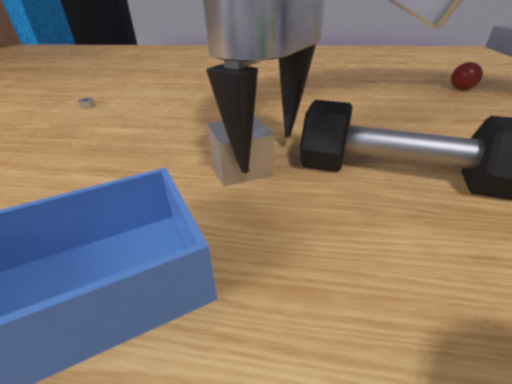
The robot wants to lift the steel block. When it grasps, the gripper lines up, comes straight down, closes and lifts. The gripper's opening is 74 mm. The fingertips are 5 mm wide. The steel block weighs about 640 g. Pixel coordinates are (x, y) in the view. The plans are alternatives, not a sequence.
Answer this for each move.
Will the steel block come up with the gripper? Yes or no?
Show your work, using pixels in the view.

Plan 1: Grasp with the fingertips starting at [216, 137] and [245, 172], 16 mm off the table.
Way in: clear.
The fingers overlap it by 24 mm from their tips.
Width at the pads: 44 mm
Once gripped, the pads press on it about 5° from head-on.
Weight: about 640 g
Center of mass: [240, 149], 8 mm horizontally from the middle of where it's gripped
The pads can hold that.
Answer: Yes

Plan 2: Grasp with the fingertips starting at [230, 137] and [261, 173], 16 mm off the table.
Way in: clear.
The fingers overlap it by 25 mm from their tips.
Width at the pads: 44 mm
Once gripped, the pads press on it head-on.
Weight: about 640 g
Center of mass: [240, 149], 4 mm horizontally from the middle of where it's gripped
The pads can hold that.
Answer: Yes

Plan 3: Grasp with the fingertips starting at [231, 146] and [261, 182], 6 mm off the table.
Way in: clear.
The fingers overlap it by 34 mm from their tips.
Width at the pads: 44 mm
Once gripped, the pads press on it head-on.
Weight: about 640 g
Center of mass: [240, 149], 4 mm horizontally from the middle of where it's gripped
The pads can hold that.
Answer: Yes

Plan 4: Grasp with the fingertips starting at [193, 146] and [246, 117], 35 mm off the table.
Way in: clear.
The fingers overlap it by 5 mm from their tips.
They meet a corner or a slope.
That's too steep for friction to hold.
Answer: No

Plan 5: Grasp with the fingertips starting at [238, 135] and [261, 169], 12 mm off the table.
Way in: clear.
The fingers overlap it by 28 mm from their tips.
Width at the pads: 45 mm
Once gripped, the pads press on it about 5° from head-on.
Weight: about 640 g
Center of mass: [240, 149], 11 mm horizontally from the middle of where it's gripped
The pads can hold that.
Answer: Yes
